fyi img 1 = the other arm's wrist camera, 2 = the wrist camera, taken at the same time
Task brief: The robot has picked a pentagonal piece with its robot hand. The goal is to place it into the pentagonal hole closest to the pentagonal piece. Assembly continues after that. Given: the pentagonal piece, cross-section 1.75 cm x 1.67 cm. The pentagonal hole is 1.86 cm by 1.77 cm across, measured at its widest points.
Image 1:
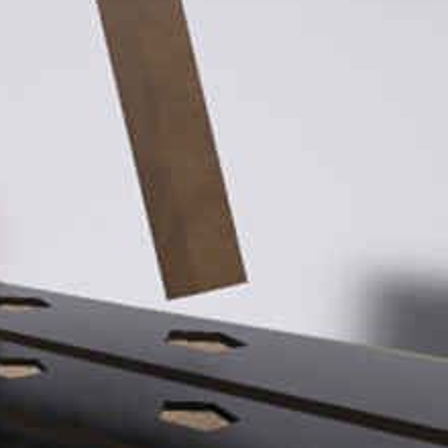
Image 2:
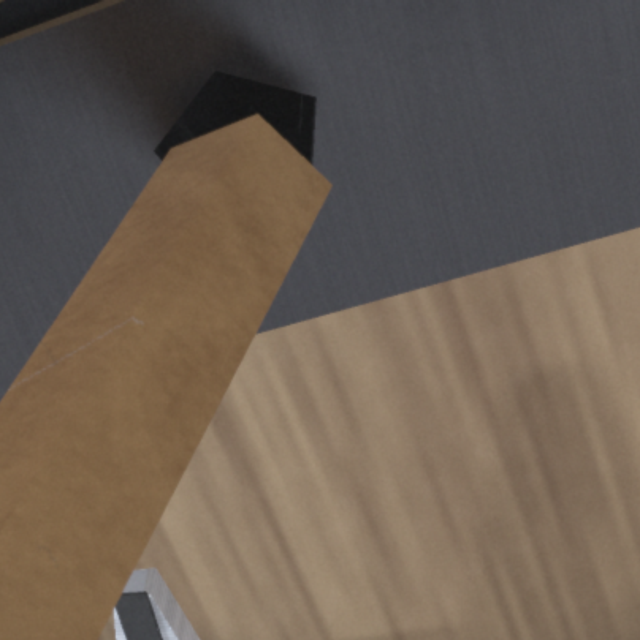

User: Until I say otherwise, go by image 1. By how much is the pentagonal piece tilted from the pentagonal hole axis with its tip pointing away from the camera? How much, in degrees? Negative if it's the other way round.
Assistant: -7.8
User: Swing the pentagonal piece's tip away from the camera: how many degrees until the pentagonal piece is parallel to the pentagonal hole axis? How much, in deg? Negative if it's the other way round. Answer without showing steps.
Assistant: 7.8
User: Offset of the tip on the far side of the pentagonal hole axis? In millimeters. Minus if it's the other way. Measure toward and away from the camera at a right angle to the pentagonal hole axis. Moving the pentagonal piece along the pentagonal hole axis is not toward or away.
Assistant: -0.2
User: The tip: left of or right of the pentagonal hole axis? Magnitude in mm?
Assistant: Right, 0.1 mm
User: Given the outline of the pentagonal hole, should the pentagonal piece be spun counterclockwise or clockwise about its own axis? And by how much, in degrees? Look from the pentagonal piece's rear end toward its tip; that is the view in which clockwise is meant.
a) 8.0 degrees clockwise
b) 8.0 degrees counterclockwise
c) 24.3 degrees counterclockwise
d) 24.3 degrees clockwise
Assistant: c
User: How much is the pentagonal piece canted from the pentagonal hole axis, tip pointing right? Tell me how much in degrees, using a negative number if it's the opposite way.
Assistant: 18.7
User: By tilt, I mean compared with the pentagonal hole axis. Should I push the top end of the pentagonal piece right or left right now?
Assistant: Right
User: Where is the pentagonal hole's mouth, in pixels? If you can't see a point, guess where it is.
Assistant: (203, 339)
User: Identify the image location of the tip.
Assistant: (209, 291)
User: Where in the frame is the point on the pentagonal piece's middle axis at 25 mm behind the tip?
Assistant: (182, 175)
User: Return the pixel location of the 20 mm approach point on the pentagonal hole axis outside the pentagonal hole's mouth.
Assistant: (213, 246)
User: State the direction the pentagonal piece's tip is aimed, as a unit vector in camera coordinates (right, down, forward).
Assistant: [0.23, 0.97, 0.00]
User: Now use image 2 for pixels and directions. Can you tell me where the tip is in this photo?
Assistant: (246, 189)
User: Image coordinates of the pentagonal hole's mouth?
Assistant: (241, 148)
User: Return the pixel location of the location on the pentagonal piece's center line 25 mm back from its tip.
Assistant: (168, 322)
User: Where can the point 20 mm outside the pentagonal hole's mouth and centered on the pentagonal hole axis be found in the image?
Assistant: (248, 228)
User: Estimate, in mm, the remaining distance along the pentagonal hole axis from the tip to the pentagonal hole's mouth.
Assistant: 10.6 mm
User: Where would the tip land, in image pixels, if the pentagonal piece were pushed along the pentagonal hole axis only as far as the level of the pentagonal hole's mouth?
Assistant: (243, 148)
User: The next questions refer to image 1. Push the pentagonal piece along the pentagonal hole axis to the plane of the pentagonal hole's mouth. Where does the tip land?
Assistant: (204, 340)
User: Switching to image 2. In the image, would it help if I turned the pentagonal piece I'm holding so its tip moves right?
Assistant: No
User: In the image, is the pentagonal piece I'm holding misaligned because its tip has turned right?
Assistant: Yes
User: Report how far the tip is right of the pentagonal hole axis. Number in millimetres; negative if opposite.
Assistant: 0.2
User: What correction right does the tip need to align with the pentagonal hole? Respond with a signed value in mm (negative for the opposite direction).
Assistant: -0.2
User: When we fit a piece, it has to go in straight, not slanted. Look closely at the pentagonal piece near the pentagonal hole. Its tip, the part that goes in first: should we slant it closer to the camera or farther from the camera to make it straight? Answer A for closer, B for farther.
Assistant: B
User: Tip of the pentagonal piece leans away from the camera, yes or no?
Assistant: No
